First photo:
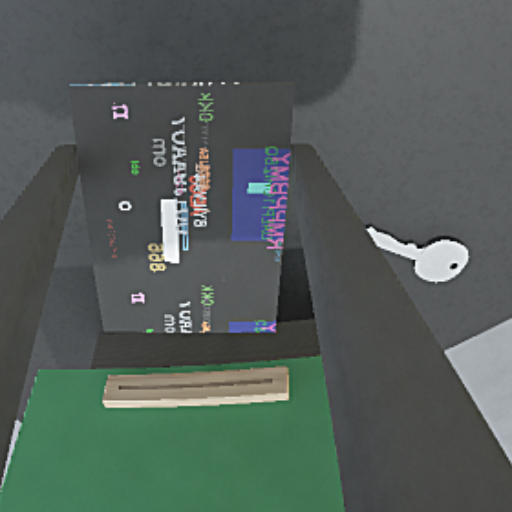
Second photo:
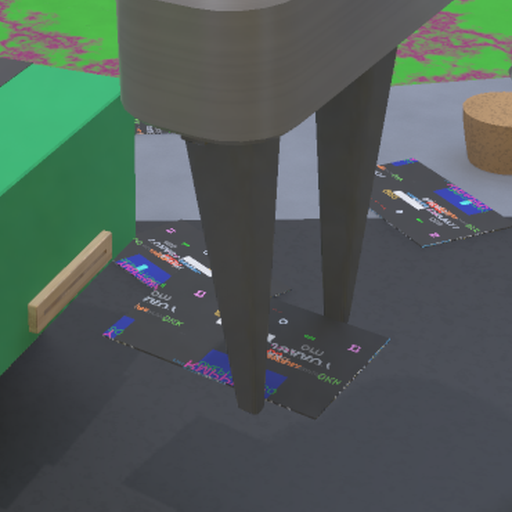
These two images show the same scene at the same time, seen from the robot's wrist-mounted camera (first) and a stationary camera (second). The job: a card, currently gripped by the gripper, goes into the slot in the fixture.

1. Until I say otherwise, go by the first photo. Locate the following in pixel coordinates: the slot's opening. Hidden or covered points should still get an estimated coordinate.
(193, 385)

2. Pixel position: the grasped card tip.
(189, 332)

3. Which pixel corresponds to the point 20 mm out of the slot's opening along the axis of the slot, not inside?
(182, 349)

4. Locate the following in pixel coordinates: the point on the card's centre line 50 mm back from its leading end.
(184, 205)

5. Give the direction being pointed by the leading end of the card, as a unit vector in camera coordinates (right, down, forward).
[0.01, 0.88, 0.48]

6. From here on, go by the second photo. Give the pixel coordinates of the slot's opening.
(76, 281)

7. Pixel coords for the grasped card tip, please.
(143, 300)

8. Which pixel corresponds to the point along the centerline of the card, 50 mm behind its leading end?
(260, 343)

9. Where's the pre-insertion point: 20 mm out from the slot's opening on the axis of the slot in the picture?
(122, 292)

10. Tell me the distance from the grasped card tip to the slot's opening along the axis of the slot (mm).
30.6 mm

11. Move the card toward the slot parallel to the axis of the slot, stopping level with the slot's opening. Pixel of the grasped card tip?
(71, 282)

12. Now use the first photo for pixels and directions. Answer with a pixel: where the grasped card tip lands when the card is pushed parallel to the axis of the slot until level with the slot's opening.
(205, 388)

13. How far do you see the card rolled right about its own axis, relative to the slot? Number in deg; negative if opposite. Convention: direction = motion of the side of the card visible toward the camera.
4

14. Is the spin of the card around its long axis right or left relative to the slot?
Right

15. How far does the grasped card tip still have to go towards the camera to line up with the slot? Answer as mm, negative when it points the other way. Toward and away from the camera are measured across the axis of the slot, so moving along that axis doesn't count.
-3.0

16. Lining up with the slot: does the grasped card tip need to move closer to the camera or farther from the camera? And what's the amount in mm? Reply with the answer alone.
Farther, 3.0 mm

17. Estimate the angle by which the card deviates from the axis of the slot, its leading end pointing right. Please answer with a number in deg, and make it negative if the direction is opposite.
-9

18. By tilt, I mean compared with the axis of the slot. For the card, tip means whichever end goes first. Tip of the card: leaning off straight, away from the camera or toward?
Away

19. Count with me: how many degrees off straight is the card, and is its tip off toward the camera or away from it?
2 degrees, away from the camera.
